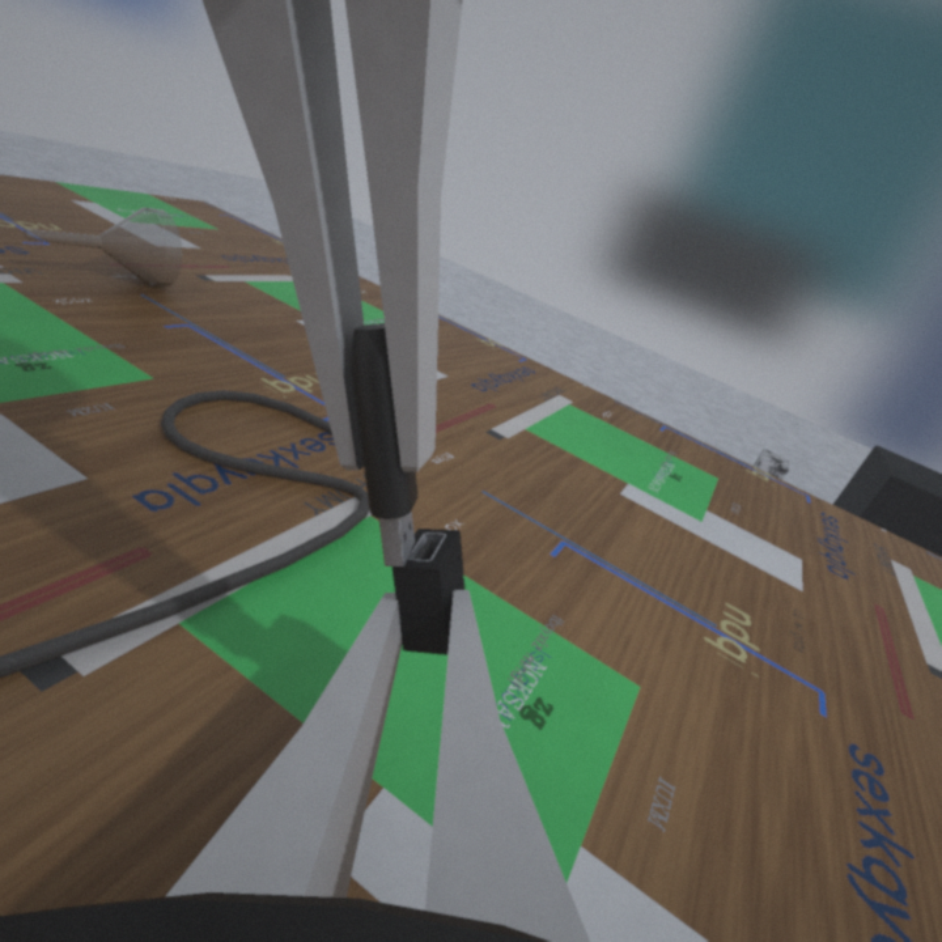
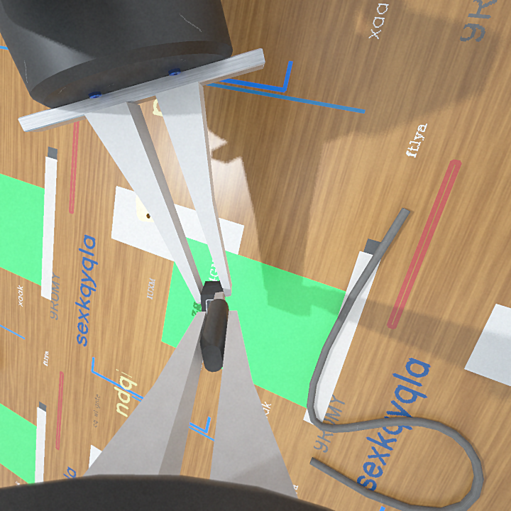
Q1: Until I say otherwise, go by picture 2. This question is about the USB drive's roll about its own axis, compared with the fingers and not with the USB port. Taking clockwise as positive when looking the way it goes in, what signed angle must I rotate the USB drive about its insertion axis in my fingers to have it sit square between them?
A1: 7°
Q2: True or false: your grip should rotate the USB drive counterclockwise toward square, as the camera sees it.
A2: False
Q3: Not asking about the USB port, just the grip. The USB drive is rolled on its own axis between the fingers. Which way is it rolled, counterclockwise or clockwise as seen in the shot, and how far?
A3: Counterclockwise, 7°
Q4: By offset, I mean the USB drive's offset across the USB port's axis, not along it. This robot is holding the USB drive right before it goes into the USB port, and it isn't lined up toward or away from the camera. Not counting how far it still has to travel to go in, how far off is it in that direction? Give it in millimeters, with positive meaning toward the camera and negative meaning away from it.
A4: +5.7 mm
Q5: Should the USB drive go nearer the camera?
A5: No
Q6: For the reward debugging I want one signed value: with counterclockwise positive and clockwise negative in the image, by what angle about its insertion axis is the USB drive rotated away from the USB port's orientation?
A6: 7°
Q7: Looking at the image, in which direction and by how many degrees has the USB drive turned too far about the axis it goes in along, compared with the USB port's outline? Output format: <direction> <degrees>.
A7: counterclockwise 7
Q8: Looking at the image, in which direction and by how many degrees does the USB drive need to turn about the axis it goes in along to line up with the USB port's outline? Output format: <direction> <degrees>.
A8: clockwise 7
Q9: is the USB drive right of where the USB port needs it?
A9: yes
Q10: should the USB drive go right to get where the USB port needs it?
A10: no
